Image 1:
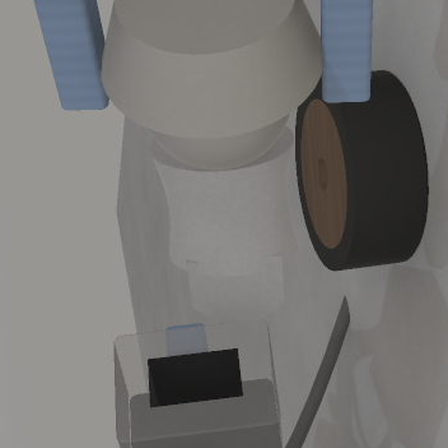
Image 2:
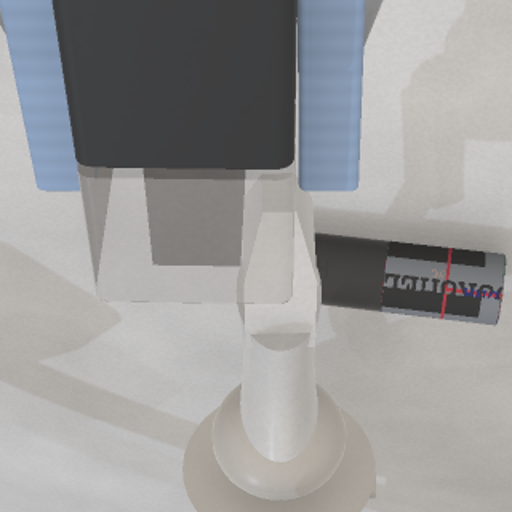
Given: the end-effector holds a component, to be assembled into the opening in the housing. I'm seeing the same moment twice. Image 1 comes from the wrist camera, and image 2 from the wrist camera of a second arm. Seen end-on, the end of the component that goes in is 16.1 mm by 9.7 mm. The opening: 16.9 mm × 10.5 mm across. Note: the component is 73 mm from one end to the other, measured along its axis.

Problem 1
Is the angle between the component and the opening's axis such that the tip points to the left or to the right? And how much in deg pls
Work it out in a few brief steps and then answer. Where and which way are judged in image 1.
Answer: Tip at [241, 312]
50 mm back along its center line: [219, 119]
If it were straight, that would be at [219, 119]
The difference has a component of 0.0 px to the left
At about 6.63 px/mm, that's 0.0 / 6.63 = 0.0 mm
Its back end leans asin(0.0 / 50) = 0° that way
Answer: 0°

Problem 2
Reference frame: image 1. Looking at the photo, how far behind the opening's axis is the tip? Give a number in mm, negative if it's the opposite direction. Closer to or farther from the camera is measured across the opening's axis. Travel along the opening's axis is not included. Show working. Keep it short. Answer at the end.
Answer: Image 1: tip at [241, 312], opening at [194, 377]
Image 2: tip at [278, 192], opening at [200, 215]
Let g be the gap along the axis, d the offset away from image 1's camera, and s the offset to the right in image 1
s ≈ 10.2 mm
In image 1 it looks 10.1 mm out along the axis: 0.54 g + 0.84 d - 0.04 s = 10.1
In image 2 it looks -2.4 mm out along the axis: 0.71 g + 0.1 d - 0.7 s = -2.4
Solving: g = 5.4 mm, d = 9.0 mm
Answer: +9.0

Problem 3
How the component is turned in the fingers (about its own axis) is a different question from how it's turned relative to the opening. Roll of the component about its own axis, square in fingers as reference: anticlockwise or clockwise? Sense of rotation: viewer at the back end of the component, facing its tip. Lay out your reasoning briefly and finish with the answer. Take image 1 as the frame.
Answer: Across its tip, its midline runs from [221, 314] to [260, 310]
Square in the fingers, that would run from [221, 312] to [260, 312]
So it's rolled about 4° anticlockwise
Answer: Anticlockwise

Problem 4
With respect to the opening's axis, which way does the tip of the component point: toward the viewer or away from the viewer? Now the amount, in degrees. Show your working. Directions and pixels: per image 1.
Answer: Tip at [241, 312]
50 mm back along its center line: [219, 119]
If it were straight, that would be at [219, 119]
The difference has a component of 0.0 px away from the viewer
At about 4.67 px/mm, that's 0.0 / 4.67 = 0.0 mm
Its back end leans asin(0.0 / 50) = 0° that way
Answer: 0°

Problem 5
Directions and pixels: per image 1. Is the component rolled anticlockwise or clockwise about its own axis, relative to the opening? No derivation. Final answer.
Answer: Clockwise

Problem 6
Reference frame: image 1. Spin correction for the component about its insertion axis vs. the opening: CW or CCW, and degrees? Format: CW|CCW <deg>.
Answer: CCW 3

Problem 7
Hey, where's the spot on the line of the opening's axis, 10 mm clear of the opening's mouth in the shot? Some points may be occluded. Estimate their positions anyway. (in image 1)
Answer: [189, 346]

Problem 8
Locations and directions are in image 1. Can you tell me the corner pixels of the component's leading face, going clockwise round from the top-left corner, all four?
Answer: [221, 304], [259, 301], [261, 320], [222, 323]

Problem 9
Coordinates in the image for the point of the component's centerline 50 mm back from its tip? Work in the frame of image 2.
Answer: [279, 422]

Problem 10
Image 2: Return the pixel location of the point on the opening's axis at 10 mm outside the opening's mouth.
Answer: [204, 271]

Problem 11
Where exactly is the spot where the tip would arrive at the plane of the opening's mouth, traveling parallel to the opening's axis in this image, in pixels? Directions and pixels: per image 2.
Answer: [278, 162]

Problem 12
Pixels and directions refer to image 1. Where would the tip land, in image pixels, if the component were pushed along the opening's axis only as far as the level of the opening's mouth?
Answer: [243, 328]
